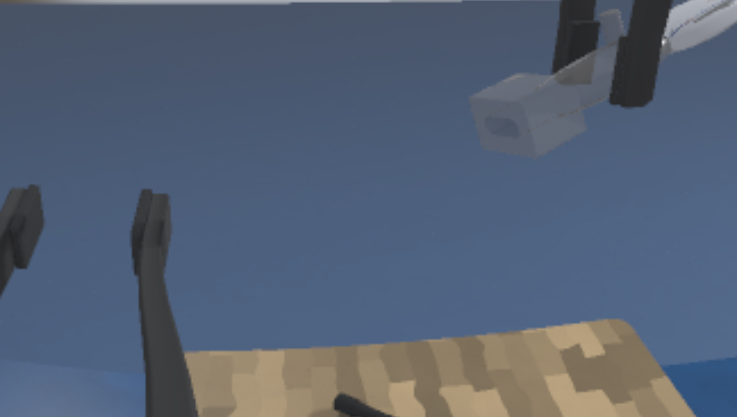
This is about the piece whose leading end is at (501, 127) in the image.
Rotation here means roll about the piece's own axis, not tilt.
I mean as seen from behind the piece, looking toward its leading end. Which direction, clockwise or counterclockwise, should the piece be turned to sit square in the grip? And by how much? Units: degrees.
counterclockwise, 13 degrees

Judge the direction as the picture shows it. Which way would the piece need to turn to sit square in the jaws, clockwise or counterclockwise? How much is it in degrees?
clockwise, 13 degrees
